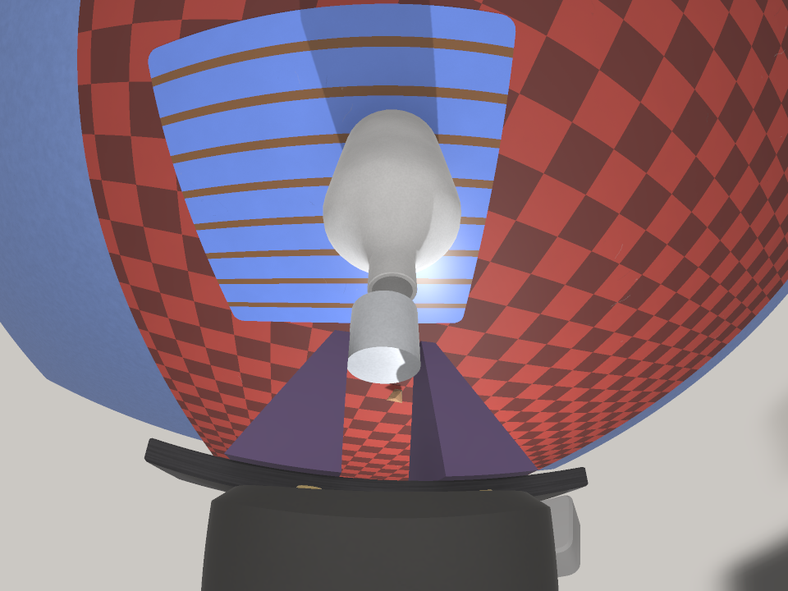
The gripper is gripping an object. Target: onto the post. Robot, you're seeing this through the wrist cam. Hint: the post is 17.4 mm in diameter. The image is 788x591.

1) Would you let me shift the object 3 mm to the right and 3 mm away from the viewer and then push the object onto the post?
Not yet. That move goes the wrong way. Tilt the object's back end 2° toward the viewer, pivoting on its leading end. Move the object 3 mm to the right and 3 mm toward the viewer. Then push it straight on.
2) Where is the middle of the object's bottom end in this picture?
(384, 312)
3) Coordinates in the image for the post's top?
(392, 291)
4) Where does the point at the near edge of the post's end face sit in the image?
(392, 272)
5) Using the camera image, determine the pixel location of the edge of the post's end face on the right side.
(417, 291)
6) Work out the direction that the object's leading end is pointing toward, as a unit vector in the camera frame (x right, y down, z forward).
[0.00, -0.74, 0.67]
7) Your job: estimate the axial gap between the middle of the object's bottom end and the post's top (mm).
7 mm
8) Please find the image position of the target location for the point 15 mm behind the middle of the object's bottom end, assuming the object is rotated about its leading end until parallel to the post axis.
(384, 348)
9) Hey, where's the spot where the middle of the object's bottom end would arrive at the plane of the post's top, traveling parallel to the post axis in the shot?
(384, 298)
